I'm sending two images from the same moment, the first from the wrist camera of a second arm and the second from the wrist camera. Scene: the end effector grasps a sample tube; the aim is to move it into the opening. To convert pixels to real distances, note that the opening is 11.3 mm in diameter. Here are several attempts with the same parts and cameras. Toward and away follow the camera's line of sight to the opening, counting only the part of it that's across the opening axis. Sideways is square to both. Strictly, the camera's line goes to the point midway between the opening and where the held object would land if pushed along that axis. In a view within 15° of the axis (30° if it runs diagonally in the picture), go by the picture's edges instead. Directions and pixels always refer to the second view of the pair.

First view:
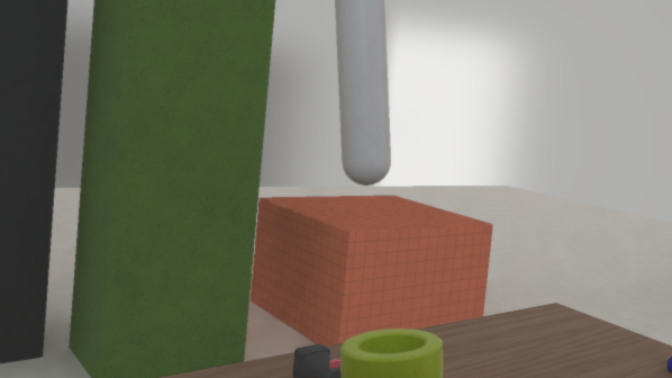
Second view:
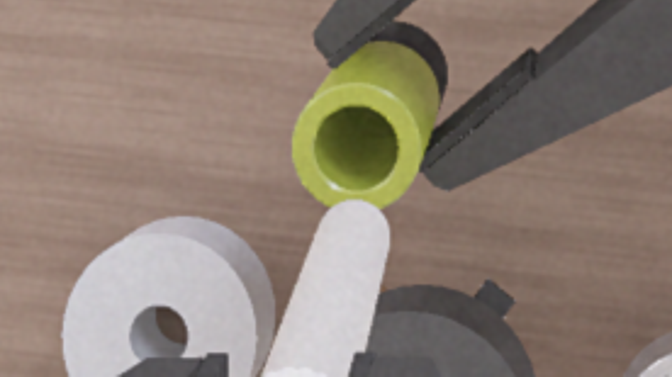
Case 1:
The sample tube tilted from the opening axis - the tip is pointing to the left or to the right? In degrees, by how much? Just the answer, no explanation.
2° left

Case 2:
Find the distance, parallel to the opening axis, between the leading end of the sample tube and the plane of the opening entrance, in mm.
27.3 mm

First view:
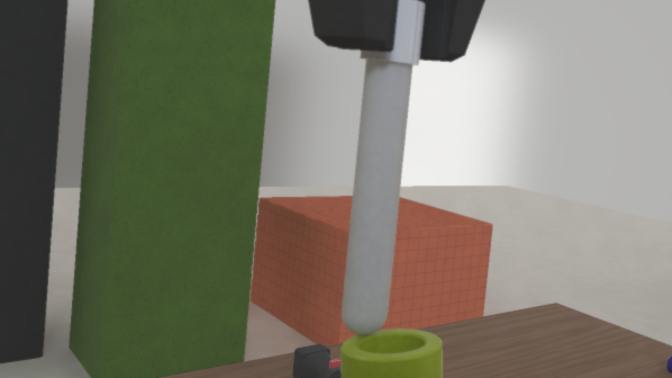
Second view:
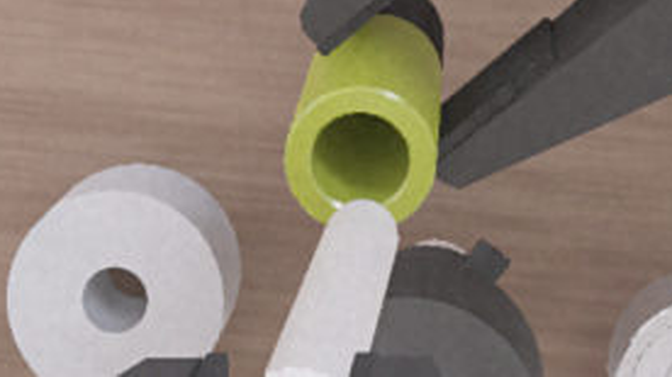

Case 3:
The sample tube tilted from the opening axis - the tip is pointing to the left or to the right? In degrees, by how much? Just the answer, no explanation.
3° right

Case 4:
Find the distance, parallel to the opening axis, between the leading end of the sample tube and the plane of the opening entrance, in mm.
0.2 mm

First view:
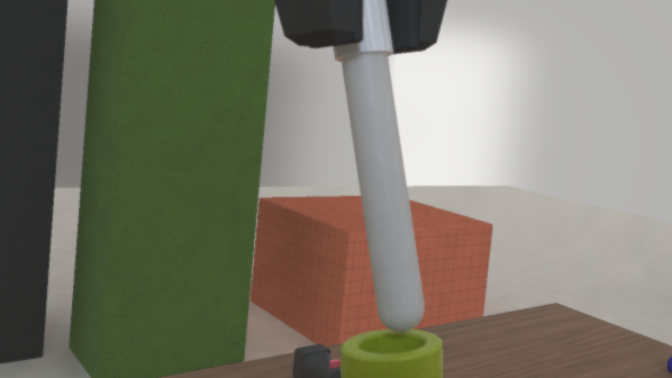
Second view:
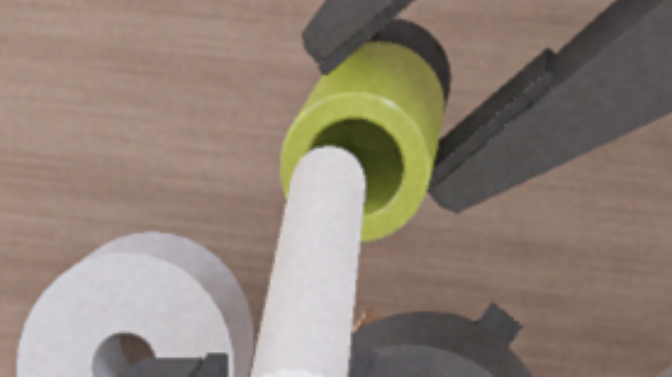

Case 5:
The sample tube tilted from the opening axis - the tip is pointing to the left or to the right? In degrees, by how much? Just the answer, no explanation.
7° left

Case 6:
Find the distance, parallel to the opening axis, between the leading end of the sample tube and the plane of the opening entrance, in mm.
1.5 mm

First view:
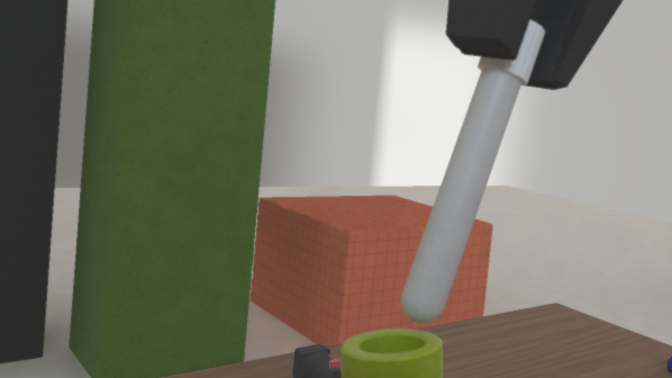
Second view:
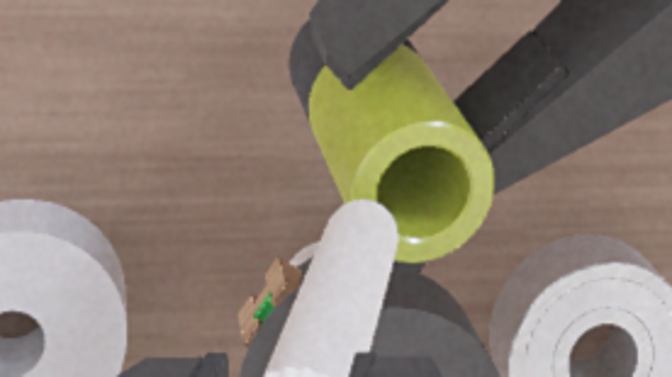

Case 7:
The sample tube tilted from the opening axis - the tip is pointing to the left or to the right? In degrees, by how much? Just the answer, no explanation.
13° right

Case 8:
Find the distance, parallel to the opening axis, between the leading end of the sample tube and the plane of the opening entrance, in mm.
1.7 mm

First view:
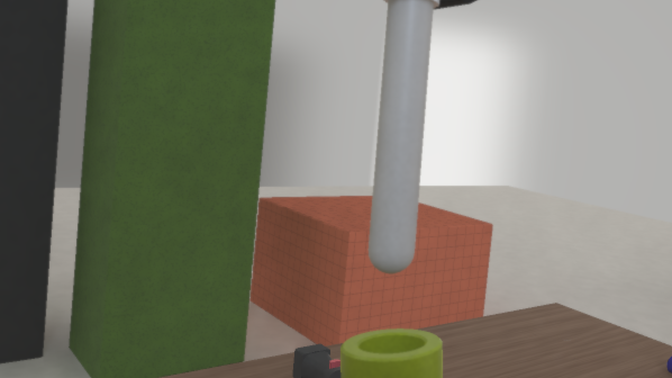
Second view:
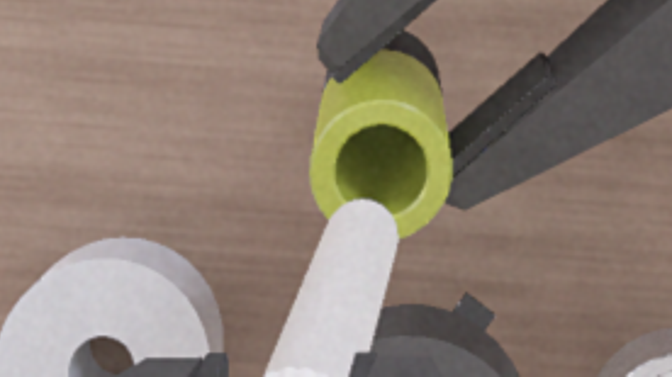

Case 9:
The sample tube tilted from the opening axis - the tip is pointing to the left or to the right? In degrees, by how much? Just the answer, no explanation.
6° right

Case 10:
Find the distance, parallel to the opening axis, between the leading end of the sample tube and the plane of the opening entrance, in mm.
11.3 mm

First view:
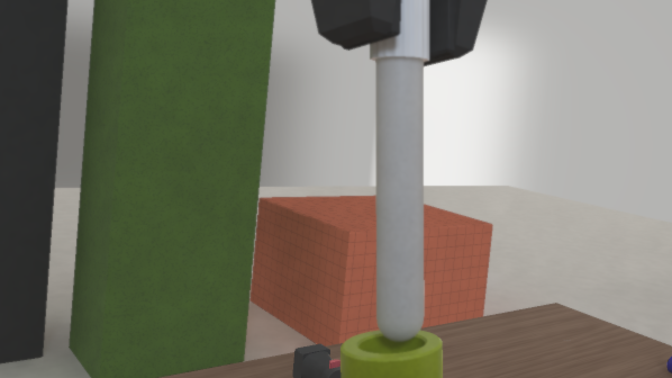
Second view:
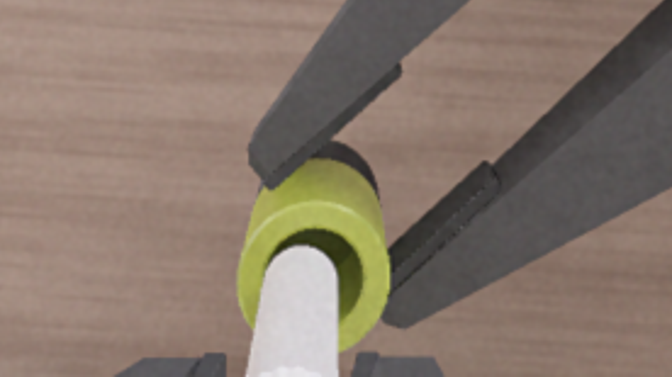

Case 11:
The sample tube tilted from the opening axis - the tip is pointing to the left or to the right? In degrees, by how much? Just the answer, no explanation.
0°

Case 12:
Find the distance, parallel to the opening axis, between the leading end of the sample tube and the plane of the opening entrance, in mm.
0.2 mm
